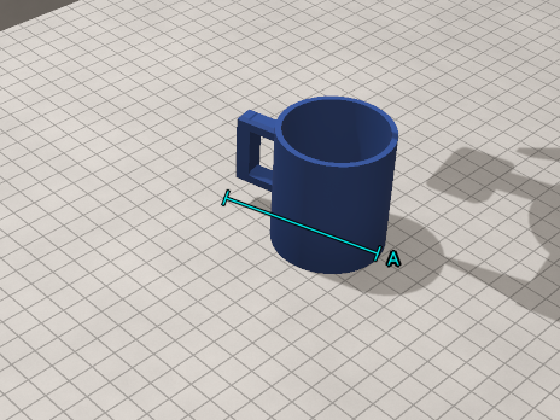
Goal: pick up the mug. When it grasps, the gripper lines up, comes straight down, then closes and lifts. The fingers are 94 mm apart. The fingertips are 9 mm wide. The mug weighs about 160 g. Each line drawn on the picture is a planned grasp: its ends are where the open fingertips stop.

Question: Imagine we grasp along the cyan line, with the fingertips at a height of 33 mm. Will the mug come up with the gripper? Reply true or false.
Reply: false
